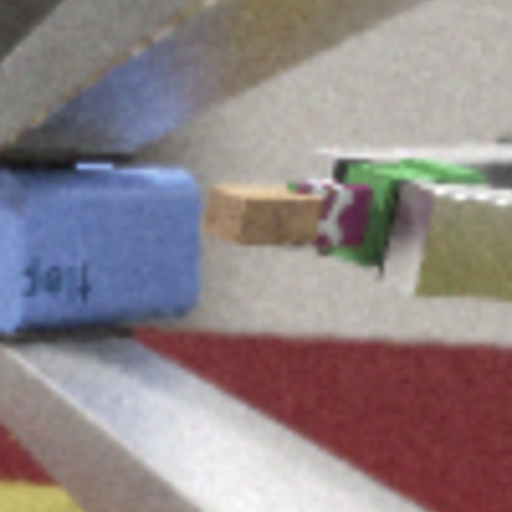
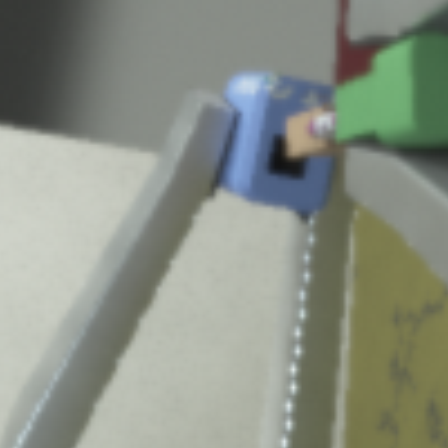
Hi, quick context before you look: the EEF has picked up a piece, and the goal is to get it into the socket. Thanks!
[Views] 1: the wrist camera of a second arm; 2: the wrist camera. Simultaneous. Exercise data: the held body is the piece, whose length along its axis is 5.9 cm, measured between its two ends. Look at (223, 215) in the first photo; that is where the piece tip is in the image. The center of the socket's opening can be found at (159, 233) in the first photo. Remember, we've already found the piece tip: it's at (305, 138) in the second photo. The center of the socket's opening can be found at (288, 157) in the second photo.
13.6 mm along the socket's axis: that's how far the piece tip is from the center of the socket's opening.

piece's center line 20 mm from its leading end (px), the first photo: (313, 215)
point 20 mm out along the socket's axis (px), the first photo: (280, 230)
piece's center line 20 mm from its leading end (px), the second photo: (351, 124)
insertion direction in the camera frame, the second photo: [-0.26, -0.12, 0.96]
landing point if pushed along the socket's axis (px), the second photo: (283, 133)
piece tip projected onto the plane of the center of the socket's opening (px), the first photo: (140, 216)
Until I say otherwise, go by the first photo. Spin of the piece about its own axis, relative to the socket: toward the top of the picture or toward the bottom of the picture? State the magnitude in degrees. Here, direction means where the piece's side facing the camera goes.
Unclear from this view: somewhere between 12 degrees up and 17 degrees down. A closer look or another angle would help.
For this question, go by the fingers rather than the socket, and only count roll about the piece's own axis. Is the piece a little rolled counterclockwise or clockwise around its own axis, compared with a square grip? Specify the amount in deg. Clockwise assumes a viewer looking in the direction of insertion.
Can't tell exactly from this view: probably between 14 degrees clockwise and 15 degrees counterclockwise. A closer look or another angle would help.
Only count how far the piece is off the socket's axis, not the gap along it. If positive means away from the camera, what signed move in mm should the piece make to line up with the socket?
-3.6 mm
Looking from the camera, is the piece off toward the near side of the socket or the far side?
Far side
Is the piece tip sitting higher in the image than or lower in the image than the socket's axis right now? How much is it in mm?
higher, 2.1 mm
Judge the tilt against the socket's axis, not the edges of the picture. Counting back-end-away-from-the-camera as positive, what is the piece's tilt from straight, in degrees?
9 degrees
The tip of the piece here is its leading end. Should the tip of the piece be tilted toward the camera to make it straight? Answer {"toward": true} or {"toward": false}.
{"toward": false}
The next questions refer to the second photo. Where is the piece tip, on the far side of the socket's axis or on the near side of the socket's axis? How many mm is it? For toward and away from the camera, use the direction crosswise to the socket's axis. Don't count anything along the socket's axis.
near side, 1.9 mm
